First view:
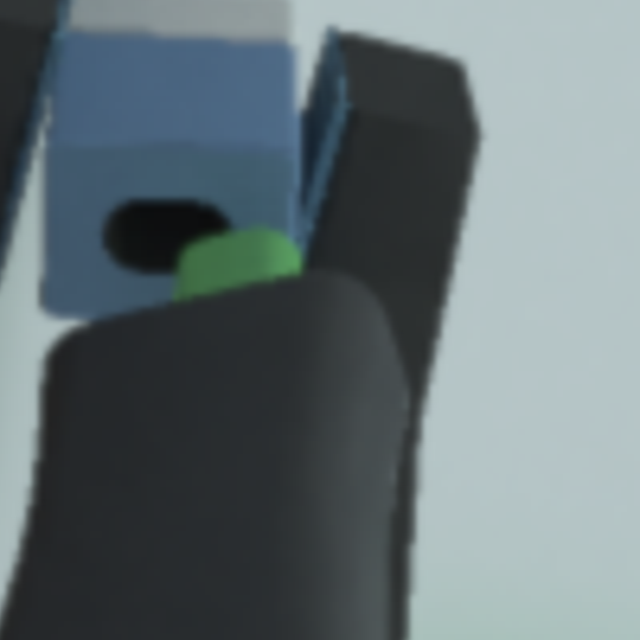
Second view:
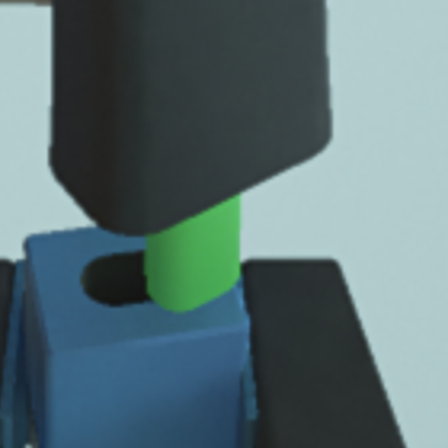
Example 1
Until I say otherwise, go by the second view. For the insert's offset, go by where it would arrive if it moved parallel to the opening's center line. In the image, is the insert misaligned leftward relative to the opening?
No
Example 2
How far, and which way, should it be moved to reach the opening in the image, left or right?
5 mm left
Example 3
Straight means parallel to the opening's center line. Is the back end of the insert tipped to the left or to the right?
left
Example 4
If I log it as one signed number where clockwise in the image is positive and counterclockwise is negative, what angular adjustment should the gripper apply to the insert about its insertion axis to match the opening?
20°
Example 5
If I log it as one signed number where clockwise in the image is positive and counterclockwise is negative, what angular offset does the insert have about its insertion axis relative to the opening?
-20°
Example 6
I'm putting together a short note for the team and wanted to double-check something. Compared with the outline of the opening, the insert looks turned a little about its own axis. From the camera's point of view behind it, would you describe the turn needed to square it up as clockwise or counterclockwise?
Clockwise
